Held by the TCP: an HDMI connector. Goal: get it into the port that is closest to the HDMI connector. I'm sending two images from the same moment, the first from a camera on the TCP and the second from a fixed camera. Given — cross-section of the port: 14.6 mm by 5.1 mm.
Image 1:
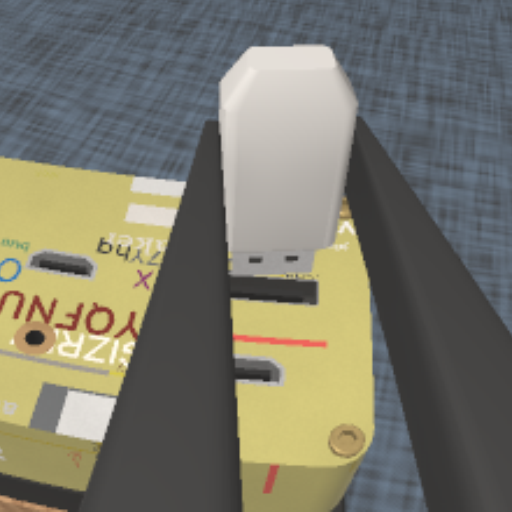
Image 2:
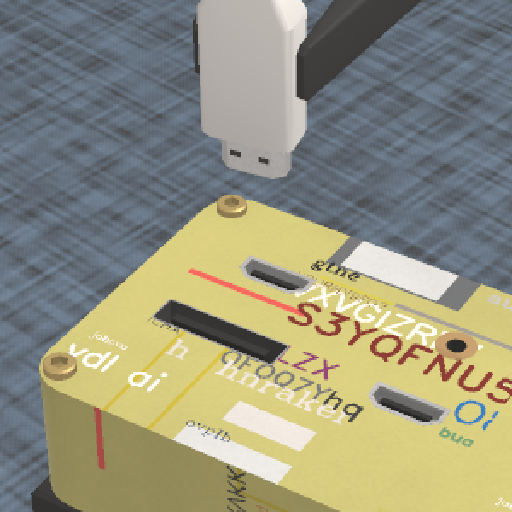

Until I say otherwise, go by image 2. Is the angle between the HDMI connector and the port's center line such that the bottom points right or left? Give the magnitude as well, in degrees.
1° right
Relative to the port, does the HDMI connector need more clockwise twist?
Yes.
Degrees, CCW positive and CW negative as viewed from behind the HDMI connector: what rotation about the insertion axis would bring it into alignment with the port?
-8°
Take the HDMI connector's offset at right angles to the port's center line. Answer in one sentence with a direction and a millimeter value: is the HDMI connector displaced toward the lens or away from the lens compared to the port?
It is displaced 2.5 mm toward the lens.
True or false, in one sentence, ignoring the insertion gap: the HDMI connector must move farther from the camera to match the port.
True, it must move farther from the camera.
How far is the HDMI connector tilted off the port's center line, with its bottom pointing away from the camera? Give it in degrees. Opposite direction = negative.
3
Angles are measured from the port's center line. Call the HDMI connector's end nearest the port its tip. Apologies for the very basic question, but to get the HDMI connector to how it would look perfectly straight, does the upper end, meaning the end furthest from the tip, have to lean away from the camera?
Yes
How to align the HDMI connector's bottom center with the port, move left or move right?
right
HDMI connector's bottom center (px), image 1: (270, 266)
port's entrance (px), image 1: (244, 369)
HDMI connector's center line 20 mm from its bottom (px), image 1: (279, 183)
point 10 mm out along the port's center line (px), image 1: (247, 343)
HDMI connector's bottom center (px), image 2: (254, 167)
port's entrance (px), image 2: (274, 276)
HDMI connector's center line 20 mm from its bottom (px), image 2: (253, 85)
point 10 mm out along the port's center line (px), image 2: (275, 239)
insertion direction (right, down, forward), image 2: [-0.03, 0.74, 0.67]
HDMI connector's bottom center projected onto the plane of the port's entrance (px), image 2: (254, 283)
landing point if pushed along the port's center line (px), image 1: (257, 352)
